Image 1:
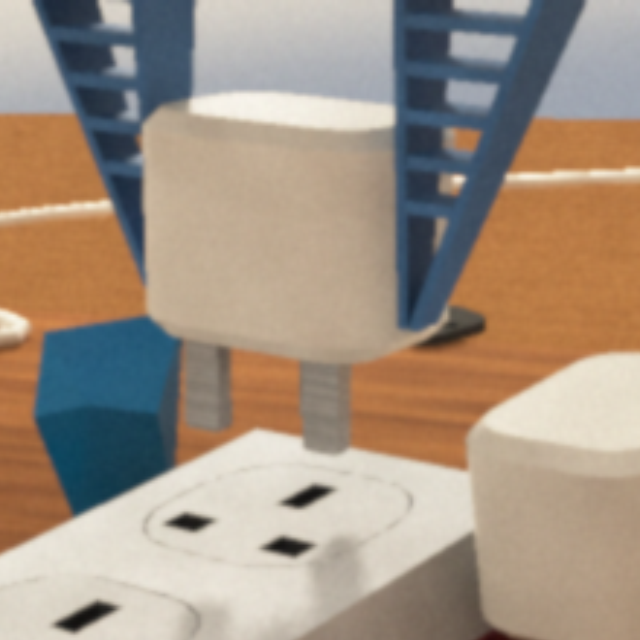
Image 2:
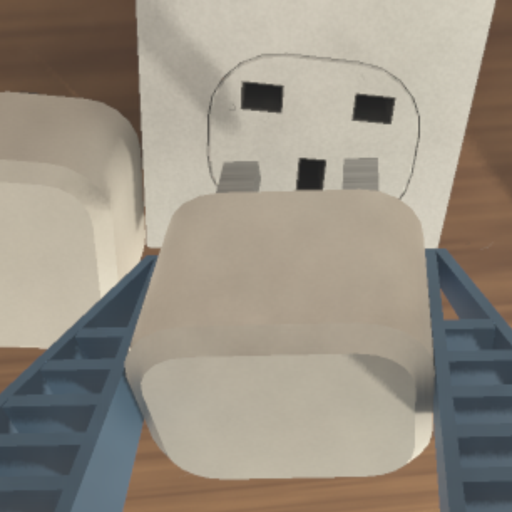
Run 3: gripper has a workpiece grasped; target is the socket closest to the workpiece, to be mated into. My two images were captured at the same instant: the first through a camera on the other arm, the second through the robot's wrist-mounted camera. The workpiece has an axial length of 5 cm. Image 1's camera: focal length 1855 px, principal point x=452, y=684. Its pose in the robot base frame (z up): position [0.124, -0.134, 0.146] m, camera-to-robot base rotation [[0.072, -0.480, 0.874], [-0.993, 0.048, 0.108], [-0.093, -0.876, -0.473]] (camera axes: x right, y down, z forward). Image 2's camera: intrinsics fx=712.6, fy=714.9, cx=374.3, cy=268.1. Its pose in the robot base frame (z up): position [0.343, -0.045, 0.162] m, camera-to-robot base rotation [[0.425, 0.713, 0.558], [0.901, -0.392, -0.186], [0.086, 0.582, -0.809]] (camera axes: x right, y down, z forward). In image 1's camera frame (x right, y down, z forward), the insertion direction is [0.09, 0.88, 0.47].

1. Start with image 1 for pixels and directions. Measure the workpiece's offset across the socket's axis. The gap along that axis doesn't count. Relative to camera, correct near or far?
Near
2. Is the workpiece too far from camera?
Yes
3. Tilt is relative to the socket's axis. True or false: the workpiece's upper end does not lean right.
false
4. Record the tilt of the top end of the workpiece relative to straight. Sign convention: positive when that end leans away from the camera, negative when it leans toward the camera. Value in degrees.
3°
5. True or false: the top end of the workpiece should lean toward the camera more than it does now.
True
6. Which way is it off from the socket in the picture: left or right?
Right
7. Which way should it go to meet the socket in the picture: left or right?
Left
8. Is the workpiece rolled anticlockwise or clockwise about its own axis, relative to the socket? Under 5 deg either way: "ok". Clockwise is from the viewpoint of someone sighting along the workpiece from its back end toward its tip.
Anticlockwise
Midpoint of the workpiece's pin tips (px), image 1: x=298, y=425
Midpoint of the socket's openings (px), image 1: x=277, y=512
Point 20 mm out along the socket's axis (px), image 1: x=260, y=397
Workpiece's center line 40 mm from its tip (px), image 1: x=300, y=174
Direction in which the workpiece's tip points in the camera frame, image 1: [-0.04, 0.91, 0.41]
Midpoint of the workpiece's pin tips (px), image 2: x=306, y=207
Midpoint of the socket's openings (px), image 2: x=313, y=147
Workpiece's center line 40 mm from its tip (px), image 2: x=290, y=370
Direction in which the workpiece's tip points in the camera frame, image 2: [0.00, -0.69, 0.73]
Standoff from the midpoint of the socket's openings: 13.0 mm
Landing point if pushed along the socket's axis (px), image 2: x=306, y=175
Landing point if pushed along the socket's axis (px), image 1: x=308, y=499
